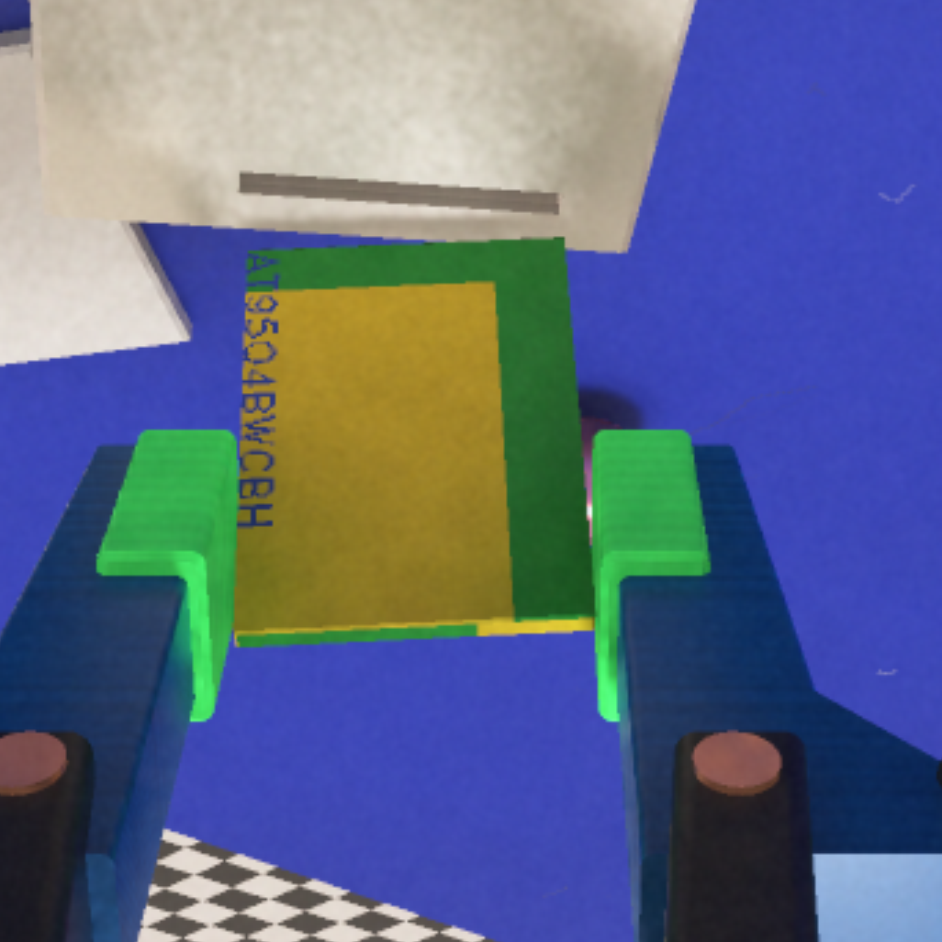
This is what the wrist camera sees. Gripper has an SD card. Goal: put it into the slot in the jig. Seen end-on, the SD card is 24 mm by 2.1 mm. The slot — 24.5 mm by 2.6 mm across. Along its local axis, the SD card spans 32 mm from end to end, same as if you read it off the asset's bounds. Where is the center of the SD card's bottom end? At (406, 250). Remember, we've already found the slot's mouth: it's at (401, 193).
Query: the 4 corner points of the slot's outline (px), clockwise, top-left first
(239, 171), (563, 193), (558, 214), (238, 193)

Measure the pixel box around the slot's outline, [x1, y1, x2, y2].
[238, 171, 563, 214]

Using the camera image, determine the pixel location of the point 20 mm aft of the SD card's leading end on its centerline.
(412, 477)

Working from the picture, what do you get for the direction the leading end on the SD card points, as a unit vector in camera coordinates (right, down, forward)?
[-0.05, -0.76, 0.65]

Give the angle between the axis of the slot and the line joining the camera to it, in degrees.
50.8°

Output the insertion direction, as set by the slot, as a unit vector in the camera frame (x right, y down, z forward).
[-0.02, -0.76, 0.65]

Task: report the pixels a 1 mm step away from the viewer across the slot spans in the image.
8.3

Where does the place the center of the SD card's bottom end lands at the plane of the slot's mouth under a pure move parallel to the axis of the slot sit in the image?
(407, 222)

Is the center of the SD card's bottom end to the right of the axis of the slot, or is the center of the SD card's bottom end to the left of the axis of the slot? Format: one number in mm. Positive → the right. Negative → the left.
0.5

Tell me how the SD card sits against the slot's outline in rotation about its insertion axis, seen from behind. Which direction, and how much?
Counterclockwise, 7.3 degrees

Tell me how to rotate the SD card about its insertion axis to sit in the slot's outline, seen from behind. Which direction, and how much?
Clockwise, 7.3 degrees

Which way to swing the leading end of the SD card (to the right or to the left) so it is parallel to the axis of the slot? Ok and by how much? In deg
right, 2.0°

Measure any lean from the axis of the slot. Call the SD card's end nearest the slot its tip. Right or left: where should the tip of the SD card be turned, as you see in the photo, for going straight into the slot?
right

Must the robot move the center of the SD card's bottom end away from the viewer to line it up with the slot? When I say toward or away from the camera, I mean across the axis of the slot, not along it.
no

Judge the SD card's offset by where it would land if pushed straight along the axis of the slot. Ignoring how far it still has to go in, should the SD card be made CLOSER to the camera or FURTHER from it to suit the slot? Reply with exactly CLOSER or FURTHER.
CLOSER
